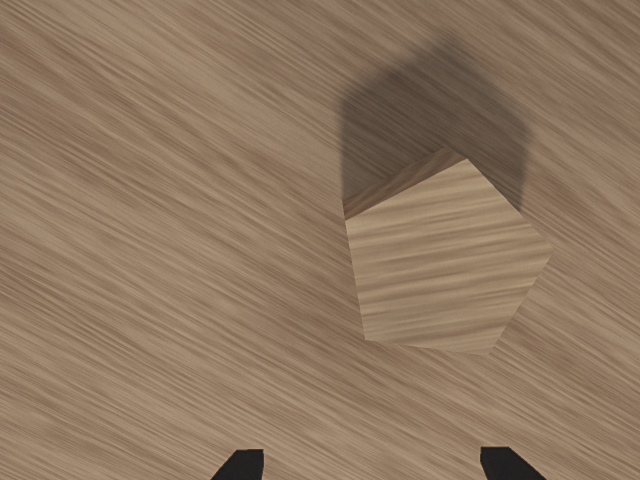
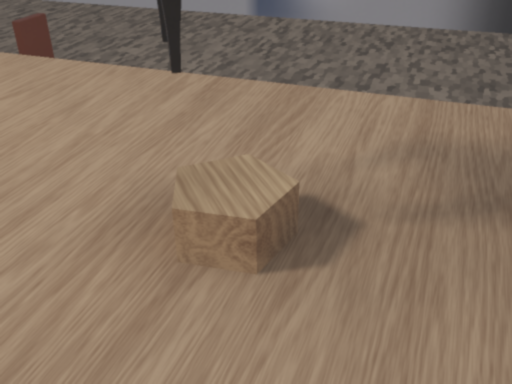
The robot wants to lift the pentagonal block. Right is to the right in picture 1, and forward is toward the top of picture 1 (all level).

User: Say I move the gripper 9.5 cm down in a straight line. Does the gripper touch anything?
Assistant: Yes.
